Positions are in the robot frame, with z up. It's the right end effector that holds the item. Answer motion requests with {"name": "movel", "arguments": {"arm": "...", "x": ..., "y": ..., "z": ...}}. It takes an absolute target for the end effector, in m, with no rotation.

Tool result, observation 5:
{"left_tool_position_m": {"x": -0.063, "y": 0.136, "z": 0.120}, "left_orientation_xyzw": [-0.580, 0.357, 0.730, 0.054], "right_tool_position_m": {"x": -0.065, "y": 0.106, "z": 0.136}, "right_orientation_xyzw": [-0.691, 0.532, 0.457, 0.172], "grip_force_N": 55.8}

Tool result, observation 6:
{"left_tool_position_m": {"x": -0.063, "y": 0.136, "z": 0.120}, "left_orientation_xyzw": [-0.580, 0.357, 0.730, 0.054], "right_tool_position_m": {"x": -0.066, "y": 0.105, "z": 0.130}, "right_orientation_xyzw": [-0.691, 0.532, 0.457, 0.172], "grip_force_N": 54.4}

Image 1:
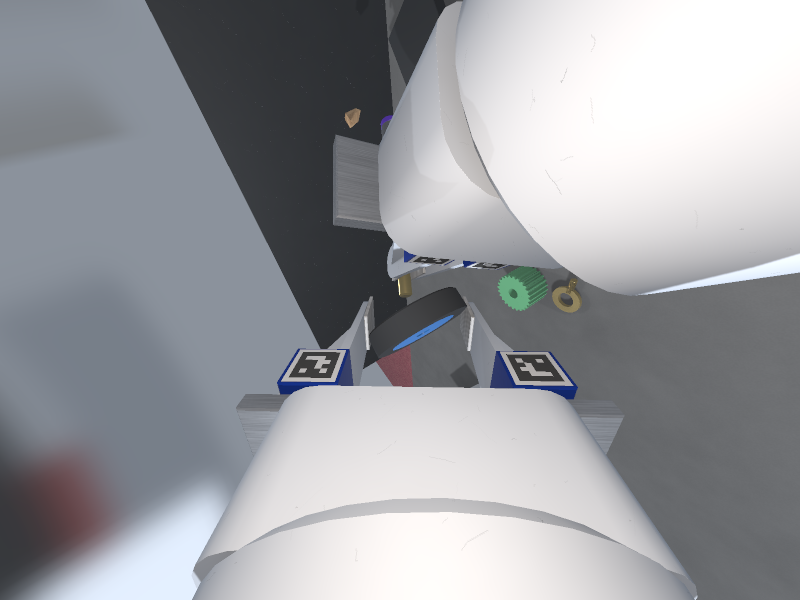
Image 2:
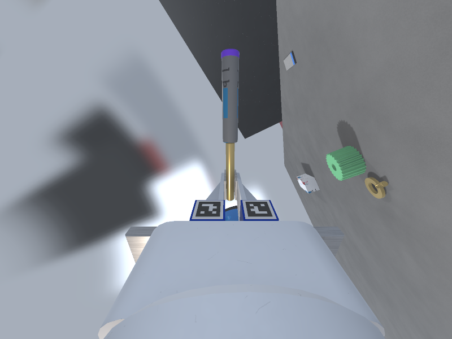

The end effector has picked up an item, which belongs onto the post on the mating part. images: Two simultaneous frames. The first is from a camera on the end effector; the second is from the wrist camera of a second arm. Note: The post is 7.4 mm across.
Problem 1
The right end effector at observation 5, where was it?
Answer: {"x": -0.065, "y": 0.106, "z": 0.136}
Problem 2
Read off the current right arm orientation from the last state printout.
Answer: [-0.691, 0.532, 0.457, 0.172]
